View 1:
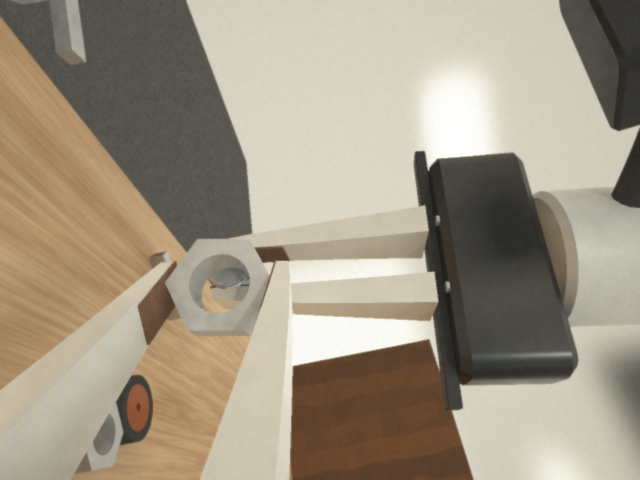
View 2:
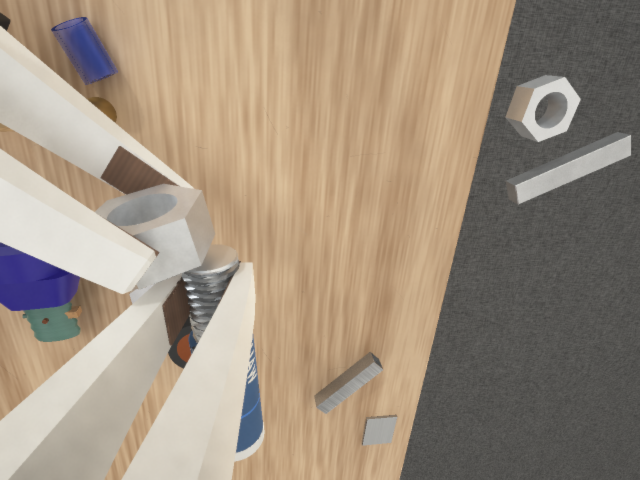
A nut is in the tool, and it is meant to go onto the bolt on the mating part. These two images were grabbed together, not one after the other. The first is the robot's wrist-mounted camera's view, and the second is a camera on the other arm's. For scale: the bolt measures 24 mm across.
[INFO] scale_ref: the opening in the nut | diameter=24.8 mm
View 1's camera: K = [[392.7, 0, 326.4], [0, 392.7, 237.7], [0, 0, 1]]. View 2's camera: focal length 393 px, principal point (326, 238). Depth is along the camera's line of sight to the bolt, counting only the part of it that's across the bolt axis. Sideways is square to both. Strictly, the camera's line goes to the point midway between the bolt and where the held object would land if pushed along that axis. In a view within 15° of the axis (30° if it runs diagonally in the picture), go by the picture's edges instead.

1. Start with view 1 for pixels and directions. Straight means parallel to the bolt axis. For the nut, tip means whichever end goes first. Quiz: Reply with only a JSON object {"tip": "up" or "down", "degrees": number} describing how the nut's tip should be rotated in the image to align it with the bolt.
{"tip": "down", "degrees": 6}
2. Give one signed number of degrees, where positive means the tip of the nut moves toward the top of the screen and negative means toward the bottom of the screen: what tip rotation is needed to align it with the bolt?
-6
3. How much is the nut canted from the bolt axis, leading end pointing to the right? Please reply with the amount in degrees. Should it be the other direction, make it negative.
-5
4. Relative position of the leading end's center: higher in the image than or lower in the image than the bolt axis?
lower
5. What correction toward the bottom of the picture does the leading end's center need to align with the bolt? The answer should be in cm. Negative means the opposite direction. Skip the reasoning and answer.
-1.74
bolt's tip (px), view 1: (227, 261)
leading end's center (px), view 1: (229, 293)
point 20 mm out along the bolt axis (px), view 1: (215, 243)
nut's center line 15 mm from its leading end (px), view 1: (222, 285)
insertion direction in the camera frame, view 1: [0.05, 0.45, 0.89]
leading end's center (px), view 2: (161, 254)
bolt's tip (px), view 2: (209, 256)
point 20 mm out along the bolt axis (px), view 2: (201, 211)
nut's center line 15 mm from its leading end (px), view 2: (148, 221)
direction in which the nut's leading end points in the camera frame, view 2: [0.11, 0.84, 0.53]
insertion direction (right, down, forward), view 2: [0.00, 0.89, 0.46]
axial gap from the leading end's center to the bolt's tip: 0.32 cm
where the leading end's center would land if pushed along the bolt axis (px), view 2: (163, 261)
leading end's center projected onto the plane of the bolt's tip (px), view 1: (230, 295)
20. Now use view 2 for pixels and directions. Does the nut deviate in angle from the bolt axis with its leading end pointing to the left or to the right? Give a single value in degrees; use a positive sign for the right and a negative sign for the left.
+8
